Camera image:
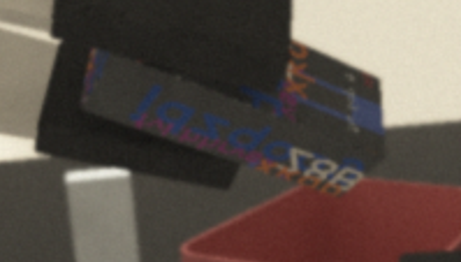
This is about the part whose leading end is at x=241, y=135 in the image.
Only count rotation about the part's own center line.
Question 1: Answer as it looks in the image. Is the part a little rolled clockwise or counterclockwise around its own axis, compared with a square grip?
clockwise

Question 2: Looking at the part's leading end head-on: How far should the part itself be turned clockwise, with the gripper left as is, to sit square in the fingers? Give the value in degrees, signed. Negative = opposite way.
-13
